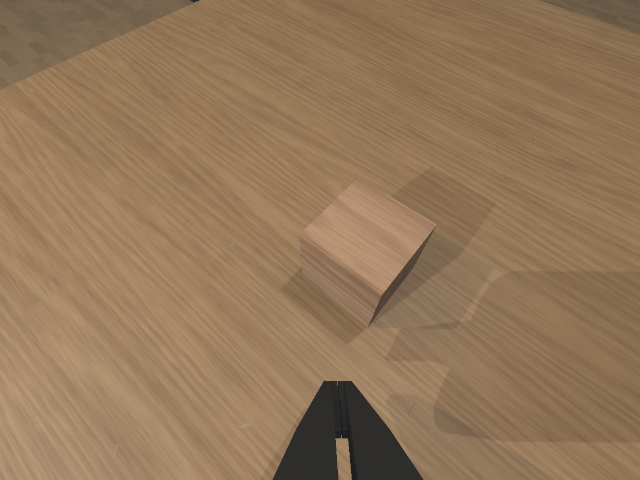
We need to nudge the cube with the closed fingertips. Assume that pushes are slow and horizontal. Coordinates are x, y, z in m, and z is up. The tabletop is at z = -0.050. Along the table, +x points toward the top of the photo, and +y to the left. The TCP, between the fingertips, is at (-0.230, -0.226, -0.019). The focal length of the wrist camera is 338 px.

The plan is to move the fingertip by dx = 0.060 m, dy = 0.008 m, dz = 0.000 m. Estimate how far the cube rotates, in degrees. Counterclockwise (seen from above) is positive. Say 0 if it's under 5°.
-19

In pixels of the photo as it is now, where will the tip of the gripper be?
(318, 252)

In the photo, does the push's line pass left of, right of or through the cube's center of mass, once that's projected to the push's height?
Left of it
